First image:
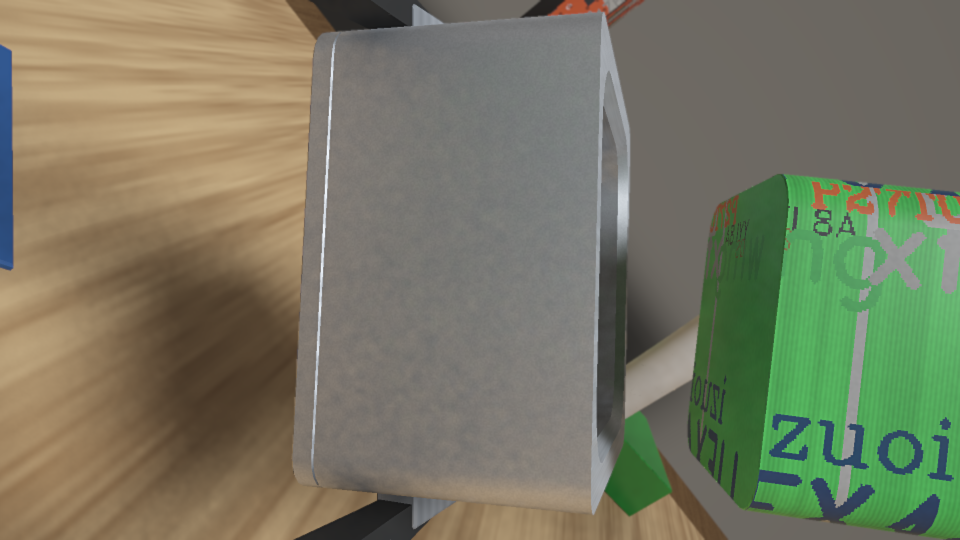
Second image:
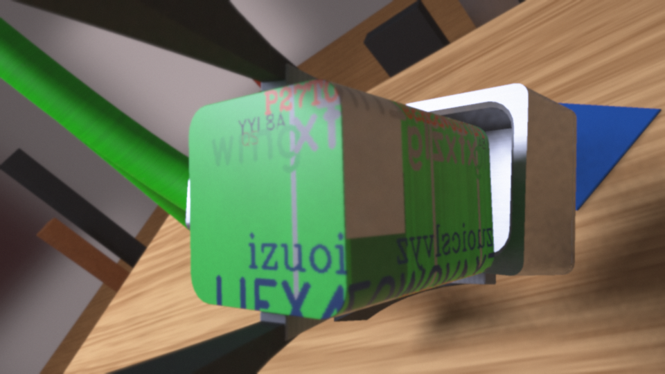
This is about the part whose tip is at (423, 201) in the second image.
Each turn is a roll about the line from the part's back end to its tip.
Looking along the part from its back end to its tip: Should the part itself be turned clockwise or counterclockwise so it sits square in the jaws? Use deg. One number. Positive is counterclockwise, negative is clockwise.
-2.2
